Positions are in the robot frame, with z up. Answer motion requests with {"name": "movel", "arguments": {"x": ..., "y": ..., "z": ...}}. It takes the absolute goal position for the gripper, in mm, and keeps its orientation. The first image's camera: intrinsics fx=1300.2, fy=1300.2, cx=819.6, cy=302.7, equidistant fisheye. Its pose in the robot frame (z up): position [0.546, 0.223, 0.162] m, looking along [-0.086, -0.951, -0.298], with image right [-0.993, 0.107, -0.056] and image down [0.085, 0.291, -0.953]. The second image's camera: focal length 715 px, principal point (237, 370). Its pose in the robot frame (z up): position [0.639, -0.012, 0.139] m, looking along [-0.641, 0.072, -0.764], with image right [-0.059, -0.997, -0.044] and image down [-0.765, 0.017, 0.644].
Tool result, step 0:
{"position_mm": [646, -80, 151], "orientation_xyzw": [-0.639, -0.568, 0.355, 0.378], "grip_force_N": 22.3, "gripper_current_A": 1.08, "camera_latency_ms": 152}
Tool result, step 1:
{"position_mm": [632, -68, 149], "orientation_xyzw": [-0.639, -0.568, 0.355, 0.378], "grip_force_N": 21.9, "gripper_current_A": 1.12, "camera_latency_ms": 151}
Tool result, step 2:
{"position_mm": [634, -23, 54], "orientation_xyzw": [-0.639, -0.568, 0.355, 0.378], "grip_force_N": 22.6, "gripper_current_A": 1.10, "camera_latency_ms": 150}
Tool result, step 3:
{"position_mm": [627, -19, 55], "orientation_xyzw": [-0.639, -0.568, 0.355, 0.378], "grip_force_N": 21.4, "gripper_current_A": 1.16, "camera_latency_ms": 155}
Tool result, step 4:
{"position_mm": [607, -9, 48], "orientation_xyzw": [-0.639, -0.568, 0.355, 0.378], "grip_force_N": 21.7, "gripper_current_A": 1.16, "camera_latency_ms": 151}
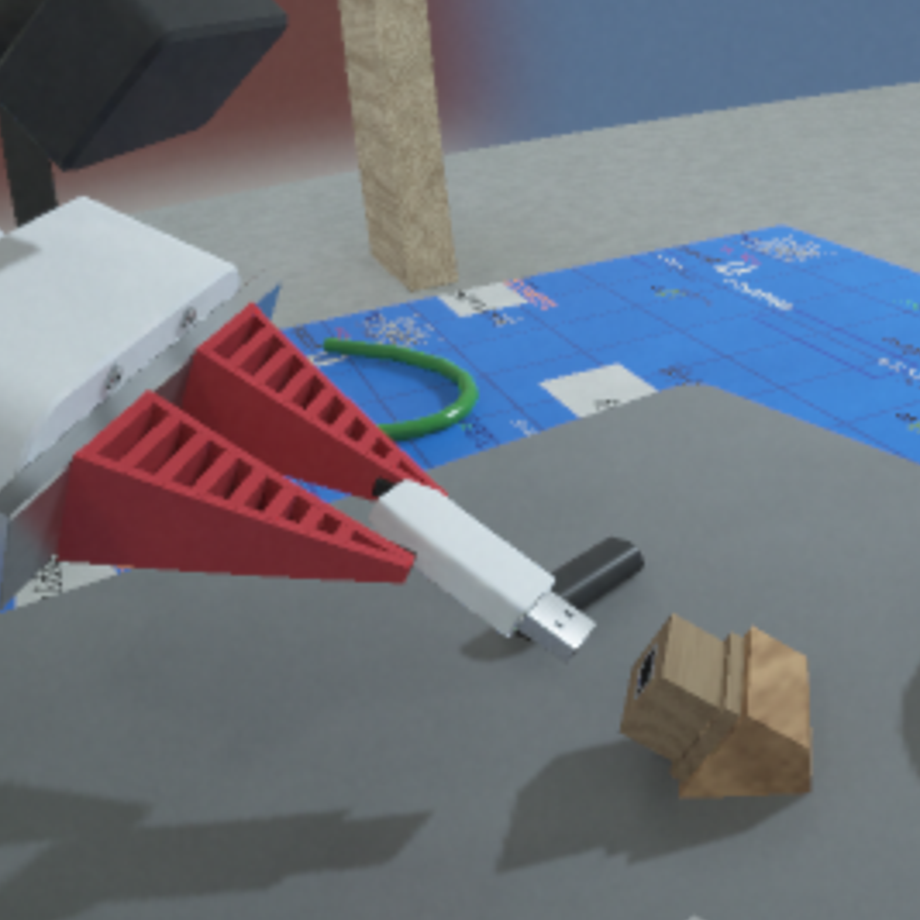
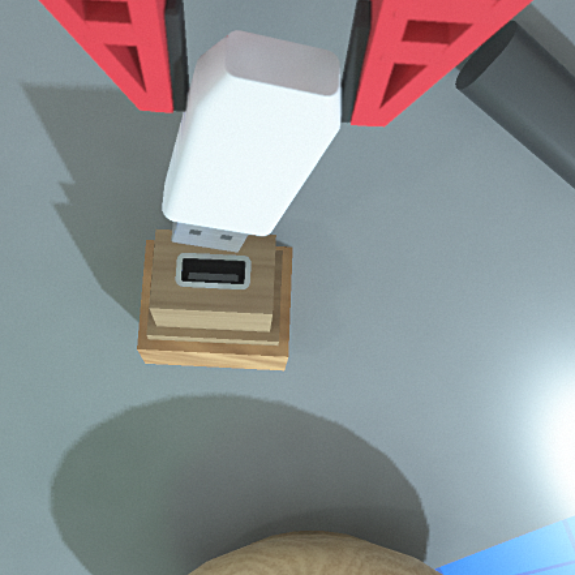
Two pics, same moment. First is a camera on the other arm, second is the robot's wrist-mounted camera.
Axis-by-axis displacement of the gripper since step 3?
[-20, 10, -7]
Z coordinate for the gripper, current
48
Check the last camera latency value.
151 ms
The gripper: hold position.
{"name": "movel", "arguments": {"x": 607, "y": -9, "z": 48}}
